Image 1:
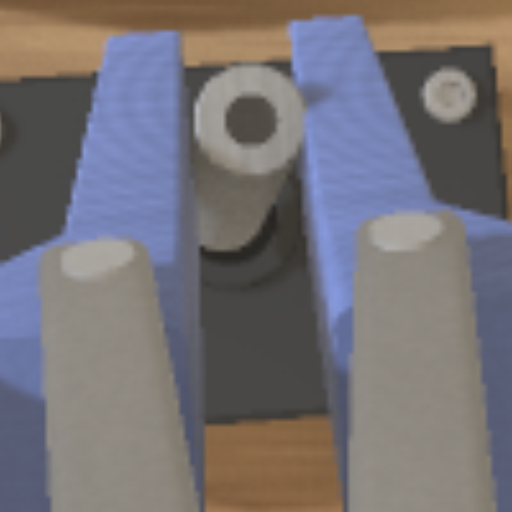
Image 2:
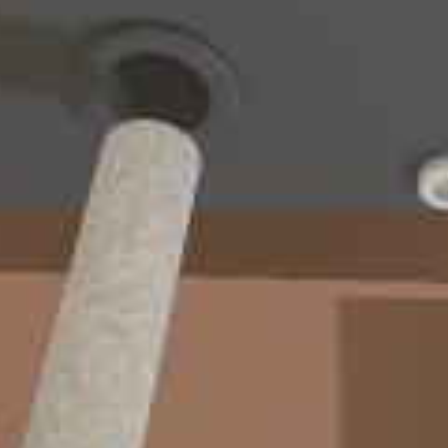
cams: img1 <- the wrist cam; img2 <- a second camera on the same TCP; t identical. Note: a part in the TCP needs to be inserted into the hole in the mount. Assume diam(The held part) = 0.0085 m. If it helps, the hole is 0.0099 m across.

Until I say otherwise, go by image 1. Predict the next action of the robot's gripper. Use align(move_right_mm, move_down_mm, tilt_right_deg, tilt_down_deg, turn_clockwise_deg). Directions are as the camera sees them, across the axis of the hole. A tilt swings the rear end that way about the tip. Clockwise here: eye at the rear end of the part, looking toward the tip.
align(0.6, 0.0, -3, 0, 0)
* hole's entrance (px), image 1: (230, 216)
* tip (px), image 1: (222, 209)
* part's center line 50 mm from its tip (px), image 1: (243, 146)
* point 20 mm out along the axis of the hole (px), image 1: (226, 196)
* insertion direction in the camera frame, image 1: [-0.04, 0.22, 0.98]
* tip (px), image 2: (151, 156)
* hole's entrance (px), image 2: (154, 97)
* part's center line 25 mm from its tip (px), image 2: (99, 379)
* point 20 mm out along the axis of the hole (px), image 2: (127, 261)
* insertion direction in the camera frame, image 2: [0.00, -0.76, 0.65]
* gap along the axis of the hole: 7.5 mm
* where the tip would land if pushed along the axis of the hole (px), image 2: (161, 98)
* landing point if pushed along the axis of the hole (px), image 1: (224, 216)
